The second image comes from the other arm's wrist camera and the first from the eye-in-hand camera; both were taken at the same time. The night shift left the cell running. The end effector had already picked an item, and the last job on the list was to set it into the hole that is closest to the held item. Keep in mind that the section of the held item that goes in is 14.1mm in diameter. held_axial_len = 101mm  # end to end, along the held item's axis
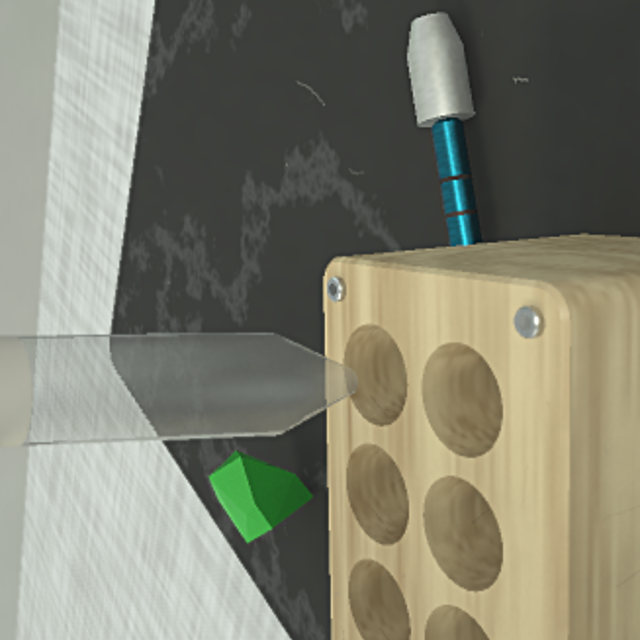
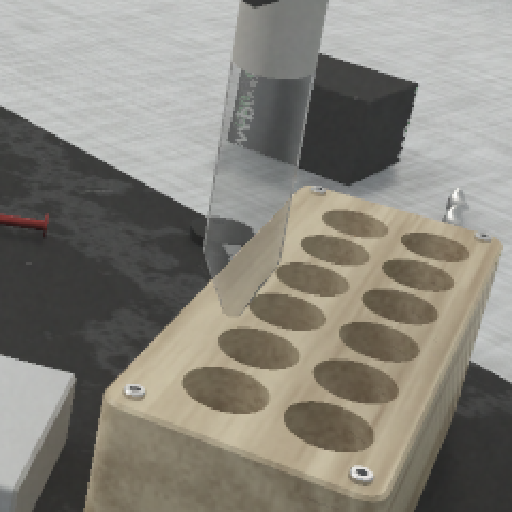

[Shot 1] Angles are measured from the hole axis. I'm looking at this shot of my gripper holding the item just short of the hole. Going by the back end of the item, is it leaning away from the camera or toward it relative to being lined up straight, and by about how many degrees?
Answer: Toward the camera, 2°
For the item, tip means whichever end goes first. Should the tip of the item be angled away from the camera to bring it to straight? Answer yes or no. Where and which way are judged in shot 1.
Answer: no
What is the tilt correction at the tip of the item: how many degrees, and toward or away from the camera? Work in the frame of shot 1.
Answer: 2° toward the camera
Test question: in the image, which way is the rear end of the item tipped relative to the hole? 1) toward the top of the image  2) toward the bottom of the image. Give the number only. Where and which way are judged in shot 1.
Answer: 1
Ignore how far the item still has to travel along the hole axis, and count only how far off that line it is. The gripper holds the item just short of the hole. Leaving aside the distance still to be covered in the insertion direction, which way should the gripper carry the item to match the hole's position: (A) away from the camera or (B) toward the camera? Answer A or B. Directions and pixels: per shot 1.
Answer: A
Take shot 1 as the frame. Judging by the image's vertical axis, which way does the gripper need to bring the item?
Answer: Down
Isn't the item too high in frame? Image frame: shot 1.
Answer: Yes
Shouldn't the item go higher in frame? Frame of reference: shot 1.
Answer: No
